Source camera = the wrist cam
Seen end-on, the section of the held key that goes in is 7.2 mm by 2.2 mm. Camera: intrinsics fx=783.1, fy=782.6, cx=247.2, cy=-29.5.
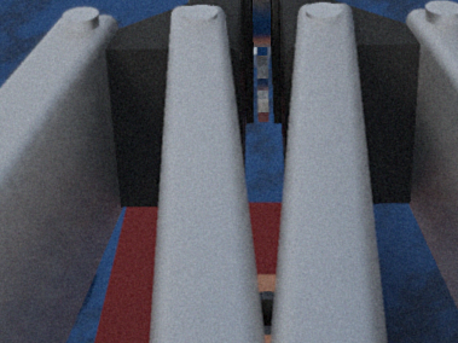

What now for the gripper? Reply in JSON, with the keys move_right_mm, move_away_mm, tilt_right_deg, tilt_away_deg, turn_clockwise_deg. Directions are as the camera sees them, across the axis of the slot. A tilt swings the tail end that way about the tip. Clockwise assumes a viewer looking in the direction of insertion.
{"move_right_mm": 0.0, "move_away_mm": -0.2, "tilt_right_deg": 0, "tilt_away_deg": 0, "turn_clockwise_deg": 0}
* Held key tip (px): (263, 119)
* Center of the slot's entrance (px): (267, 312)
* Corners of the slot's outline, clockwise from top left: (260, 299), (273, 299), (273, 326), (261, 326)
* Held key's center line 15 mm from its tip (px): (262, 54)
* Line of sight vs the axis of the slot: 45°
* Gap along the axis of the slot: 51.9 mm
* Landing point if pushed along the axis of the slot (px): (267, 311)
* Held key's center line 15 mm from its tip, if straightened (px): (262, 54)
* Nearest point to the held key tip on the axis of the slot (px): (263, 119)
